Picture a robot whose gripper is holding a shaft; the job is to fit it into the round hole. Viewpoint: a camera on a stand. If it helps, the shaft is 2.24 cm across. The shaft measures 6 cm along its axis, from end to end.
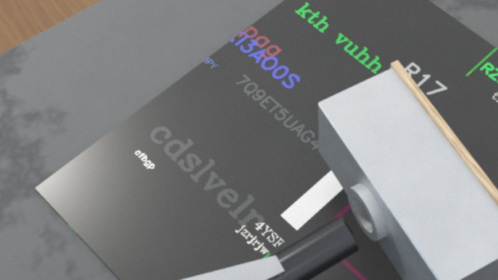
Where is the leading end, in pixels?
[350, 232]

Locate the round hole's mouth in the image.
[362, 214]

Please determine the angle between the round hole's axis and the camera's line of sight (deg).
74.9

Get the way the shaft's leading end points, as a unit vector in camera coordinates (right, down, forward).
[0.86, -0.48, 0.18]

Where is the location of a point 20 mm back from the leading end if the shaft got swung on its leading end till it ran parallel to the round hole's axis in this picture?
[319, 248]

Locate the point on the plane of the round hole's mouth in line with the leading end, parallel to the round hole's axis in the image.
[366, 224]

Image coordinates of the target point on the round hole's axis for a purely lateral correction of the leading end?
[346, 223]

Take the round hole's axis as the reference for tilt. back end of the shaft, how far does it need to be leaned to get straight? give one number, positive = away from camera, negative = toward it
-6.1°

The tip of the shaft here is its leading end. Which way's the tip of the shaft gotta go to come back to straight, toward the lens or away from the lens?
Away

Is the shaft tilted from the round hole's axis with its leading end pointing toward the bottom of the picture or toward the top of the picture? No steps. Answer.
up

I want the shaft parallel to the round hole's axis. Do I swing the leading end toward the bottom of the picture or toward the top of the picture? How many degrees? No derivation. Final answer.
3.4° down
